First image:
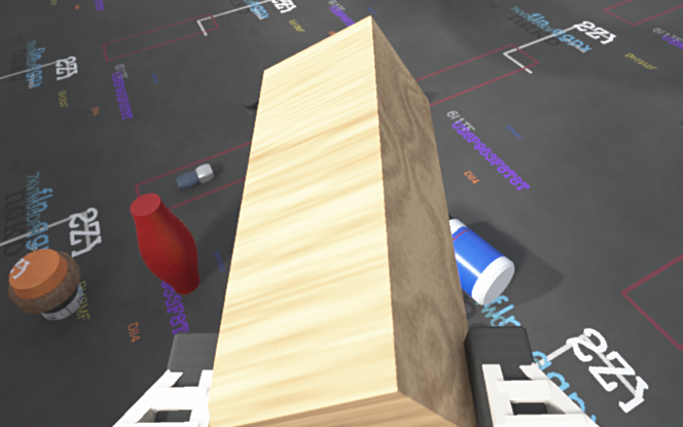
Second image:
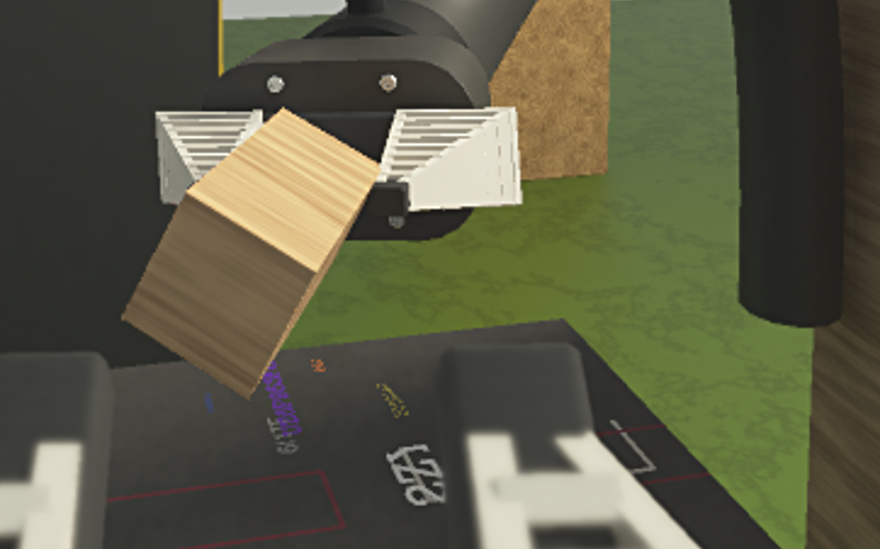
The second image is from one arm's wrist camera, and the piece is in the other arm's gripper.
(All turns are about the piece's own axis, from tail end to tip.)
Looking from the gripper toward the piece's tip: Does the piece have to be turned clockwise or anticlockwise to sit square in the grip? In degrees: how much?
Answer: 31 deg clockwise
